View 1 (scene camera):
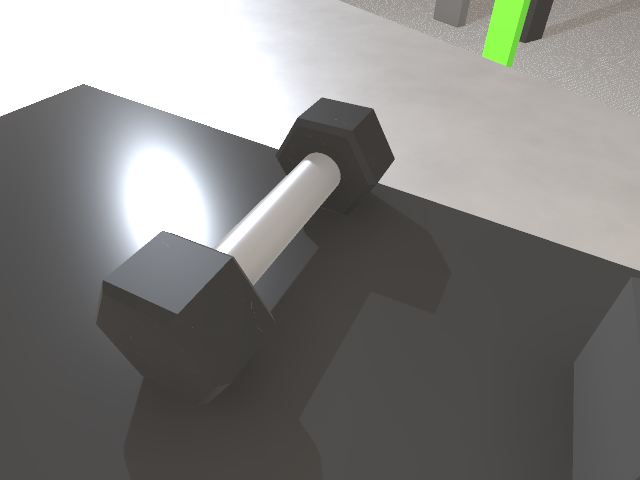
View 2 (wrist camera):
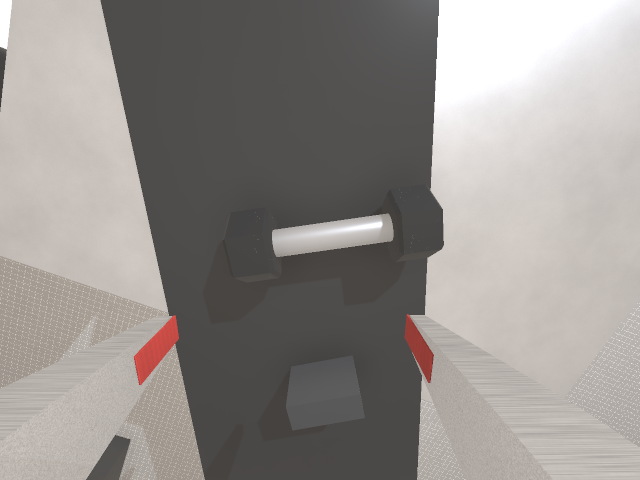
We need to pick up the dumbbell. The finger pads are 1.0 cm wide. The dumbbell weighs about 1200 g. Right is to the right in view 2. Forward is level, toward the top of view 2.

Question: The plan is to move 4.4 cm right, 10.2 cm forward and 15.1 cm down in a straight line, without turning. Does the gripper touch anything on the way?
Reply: No.
